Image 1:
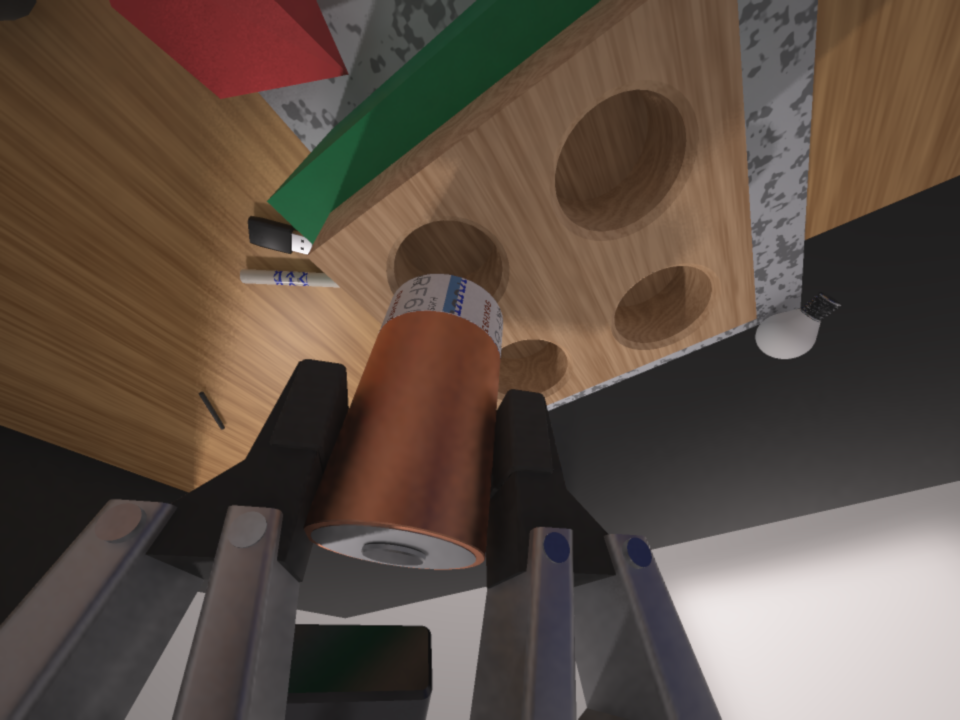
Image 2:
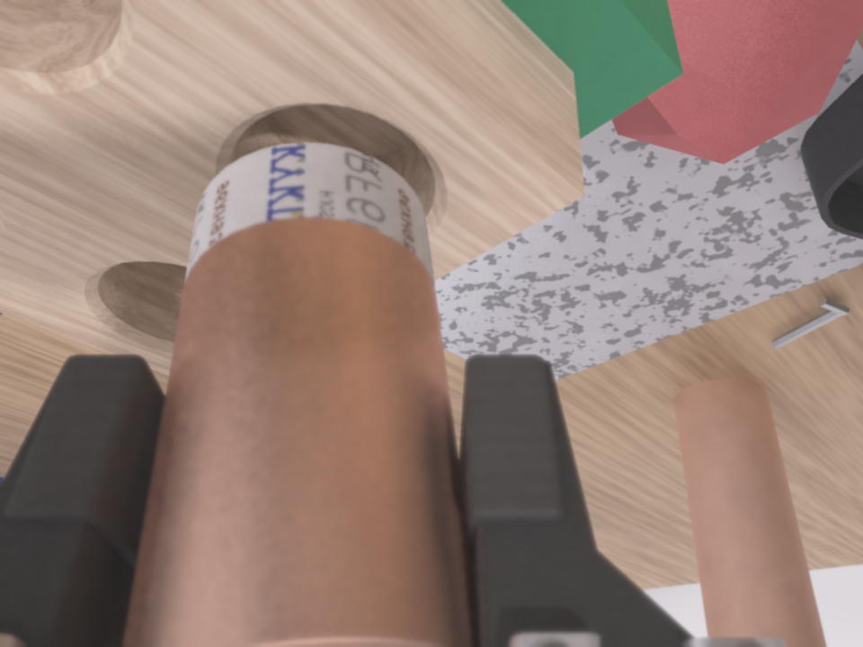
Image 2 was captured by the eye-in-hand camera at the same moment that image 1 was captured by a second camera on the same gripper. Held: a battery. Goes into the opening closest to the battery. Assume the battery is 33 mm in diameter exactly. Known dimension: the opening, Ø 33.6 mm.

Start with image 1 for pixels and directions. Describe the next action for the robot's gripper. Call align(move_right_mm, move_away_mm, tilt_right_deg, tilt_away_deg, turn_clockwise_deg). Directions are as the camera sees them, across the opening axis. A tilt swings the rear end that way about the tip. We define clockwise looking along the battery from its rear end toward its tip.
align(0.9, -6.1, 9, -5, 0)

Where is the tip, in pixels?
[446, 320]

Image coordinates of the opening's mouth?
[448, 276]

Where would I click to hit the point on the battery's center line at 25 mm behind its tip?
[431, 389]

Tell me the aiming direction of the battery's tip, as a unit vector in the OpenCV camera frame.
[0.10, -0.76, 0.64]

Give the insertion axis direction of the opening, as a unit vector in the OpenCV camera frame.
[-0.07, -0.70, 0.71]

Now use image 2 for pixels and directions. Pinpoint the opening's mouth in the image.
[332, 194]

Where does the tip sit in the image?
[314, 234]

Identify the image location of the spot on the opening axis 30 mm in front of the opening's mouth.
[307, 353]

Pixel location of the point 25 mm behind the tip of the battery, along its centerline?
[312, 374]

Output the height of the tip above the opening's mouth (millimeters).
14

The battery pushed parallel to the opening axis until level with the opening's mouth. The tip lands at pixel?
[325, 167]

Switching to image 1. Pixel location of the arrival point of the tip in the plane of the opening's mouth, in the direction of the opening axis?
[446, 293]

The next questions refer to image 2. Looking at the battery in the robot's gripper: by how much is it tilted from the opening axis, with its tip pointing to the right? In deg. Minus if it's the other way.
-6

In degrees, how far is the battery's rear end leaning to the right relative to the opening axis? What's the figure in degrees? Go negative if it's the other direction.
6
